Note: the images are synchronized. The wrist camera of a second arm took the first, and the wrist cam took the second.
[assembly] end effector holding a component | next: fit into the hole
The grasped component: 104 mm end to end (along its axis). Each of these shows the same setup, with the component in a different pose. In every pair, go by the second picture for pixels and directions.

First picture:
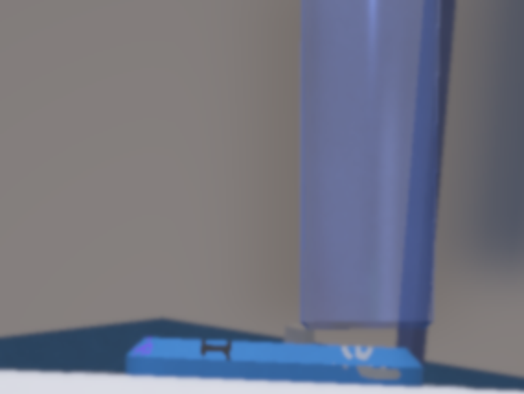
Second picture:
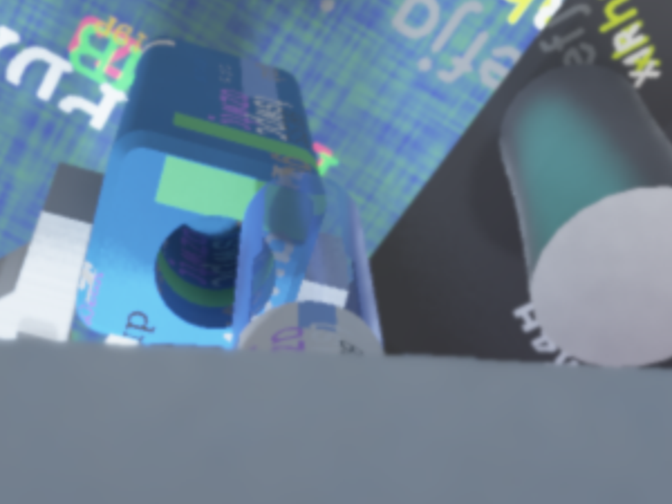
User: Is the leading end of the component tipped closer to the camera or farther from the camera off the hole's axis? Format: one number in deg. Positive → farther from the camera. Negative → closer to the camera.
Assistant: 0.4

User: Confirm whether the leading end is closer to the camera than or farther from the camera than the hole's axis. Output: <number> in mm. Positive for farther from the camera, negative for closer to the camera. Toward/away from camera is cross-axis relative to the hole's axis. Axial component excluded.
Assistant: -7.7
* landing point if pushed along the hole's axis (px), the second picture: (300, 223)

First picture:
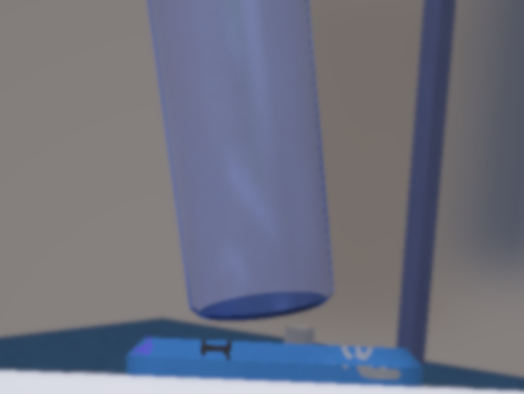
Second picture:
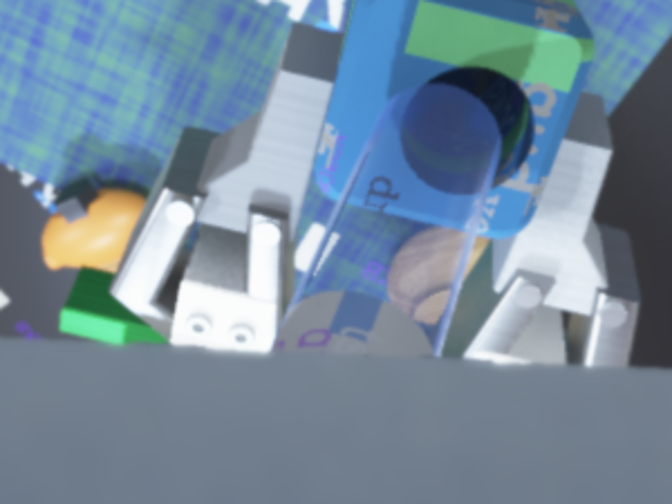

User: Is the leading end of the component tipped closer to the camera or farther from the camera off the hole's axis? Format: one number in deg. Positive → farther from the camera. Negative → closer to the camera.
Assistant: -8.3

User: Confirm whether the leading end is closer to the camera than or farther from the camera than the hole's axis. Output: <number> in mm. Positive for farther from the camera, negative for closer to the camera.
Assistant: -1.4
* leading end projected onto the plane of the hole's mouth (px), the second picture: (436, 128)
